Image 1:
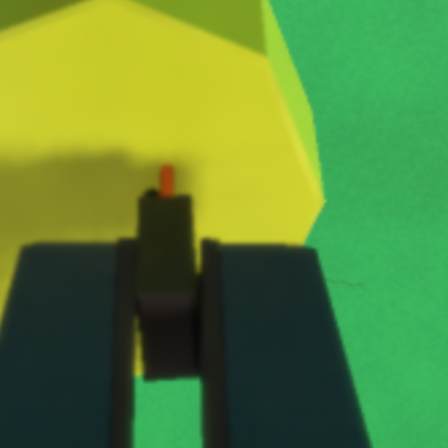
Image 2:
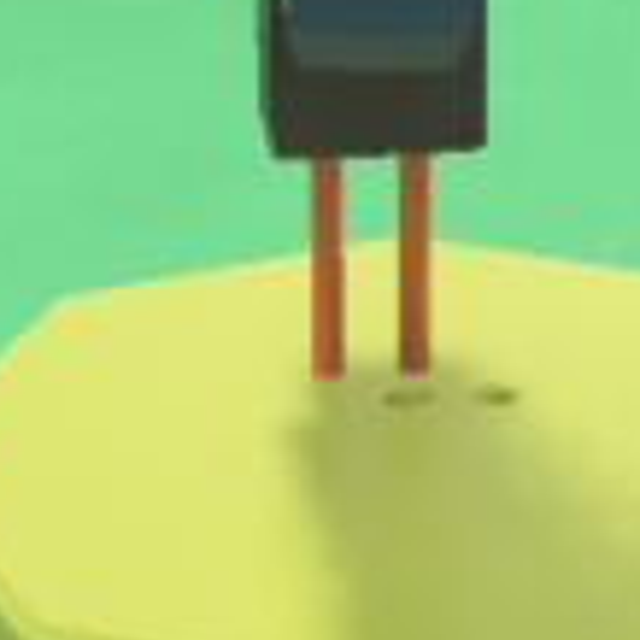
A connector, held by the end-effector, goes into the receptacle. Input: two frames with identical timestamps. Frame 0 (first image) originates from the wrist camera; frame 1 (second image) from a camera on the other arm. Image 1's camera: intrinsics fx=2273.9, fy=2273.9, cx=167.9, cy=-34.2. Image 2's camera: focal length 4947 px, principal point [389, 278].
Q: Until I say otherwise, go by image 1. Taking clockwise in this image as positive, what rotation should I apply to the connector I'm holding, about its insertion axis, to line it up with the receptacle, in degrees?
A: +6°

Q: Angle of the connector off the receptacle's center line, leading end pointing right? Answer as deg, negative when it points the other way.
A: 0

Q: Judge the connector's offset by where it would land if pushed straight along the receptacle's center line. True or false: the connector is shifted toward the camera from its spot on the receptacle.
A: True
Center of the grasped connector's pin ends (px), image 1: [168, 186]
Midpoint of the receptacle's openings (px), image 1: [152, 214]
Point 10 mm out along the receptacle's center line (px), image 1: [151, 282]
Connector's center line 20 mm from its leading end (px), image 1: [168, 331]
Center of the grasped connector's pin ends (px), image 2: [371, 370]
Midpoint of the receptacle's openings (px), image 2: [450, 394]
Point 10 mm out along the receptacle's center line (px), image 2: [452, 72]
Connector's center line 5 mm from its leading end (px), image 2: [371, 212]
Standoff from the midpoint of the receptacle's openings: 0.3 mm
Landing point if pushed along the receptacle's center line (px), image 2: [371, 379]
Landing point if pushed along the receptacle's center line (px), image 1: [168, 184]
